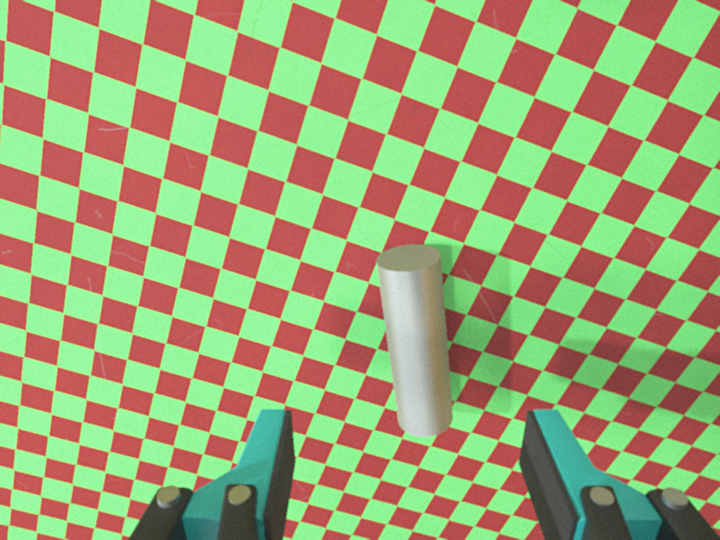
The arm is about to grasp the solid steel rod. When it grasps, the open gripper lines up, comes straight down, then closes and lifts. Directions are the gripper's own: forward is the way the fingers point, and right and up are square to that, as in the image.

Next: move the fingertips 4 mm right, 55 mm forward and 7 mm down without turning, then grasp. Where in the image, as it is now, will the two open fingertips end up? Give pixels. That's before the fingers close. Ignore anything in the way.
(323, 344) and (490, 344)

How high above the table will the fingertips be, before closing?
10 mm

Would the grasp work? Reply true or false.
true

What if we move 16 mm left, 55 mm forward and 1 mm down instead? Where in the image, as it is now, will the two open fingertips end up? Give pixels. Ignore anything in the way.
(270, 331) and (438, 331)

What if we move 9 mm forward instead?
(296, 414) and (512, 414)

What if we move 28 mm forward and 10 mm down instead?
(307, 397) and (495, 398)

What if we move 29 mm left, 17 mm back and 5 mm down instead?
(167, 503) and (418, 504)

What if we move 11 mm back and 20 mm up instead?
(282, 406) and (546, 407)

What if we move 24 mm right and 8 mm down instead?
(381, 459) and (605, 460)
